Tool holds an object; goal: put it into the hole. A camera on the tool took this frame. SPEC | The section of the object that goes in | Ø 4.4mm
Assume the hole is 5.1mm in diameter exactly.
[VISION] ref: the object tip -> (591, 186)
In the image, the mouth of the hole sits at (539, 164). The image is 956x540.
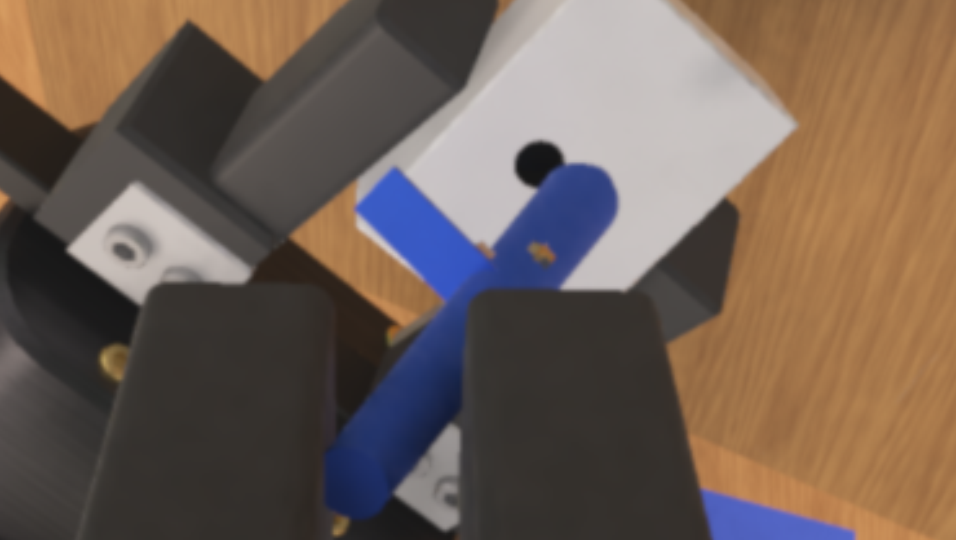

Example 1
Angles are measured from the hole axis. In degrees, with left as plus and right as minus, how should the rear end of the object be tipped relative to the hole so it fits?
-17°
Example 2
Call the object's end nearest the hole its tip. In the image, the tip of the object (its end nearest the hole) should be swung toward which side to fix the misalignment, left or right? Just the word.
left
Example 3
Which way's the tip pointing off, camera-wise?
Away from the camera.
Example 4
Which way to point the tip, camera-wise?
Toward the camera.
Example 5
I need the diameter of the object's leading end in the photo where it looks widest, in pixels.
47 px
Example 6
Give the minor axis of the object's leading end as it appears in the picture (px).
45 px
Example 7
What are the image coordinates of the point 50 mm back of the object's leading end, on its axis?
(428, 387)
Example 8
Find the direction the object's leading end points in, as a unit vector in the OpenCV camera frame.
[0.33, -0.36, 0.87]
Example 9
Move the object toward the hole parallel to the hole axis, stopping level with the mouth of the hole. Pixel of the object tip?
(581, 159)
